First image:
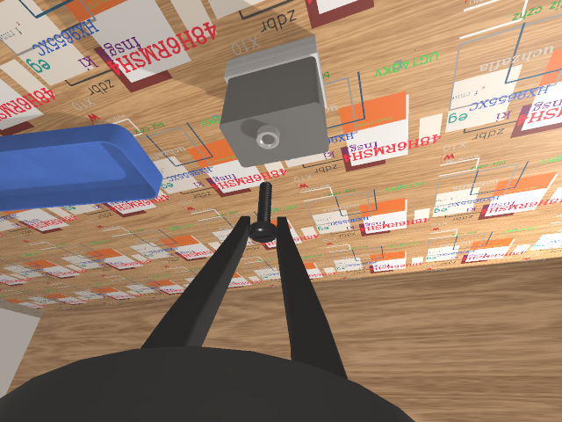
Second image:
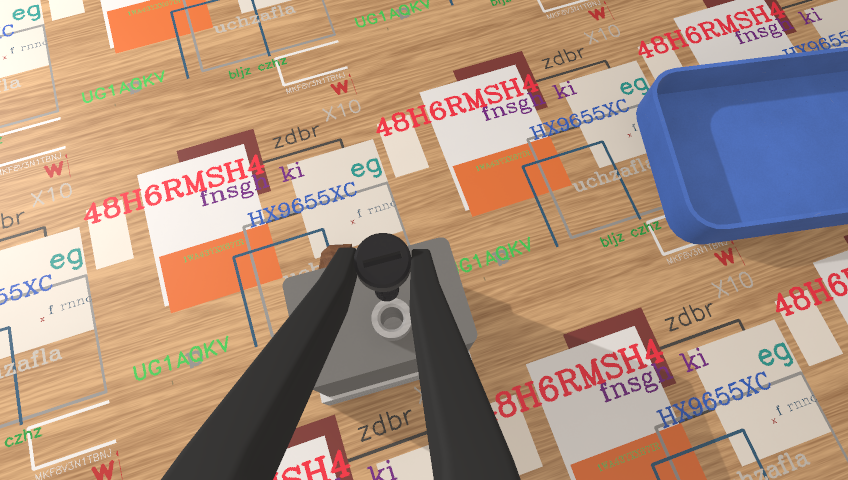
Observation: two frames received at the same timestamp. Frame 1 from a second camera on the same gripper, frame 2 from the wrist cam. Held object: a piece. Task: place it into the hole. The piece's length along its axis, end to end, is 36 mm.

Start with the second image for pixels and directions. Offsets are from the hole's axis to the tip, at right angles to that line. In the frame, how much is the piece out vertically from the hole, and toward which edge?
1.9 mm, toward the top edge

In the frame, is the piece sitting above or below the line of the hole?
Above

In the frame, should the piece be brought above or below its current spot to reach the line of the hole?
Below
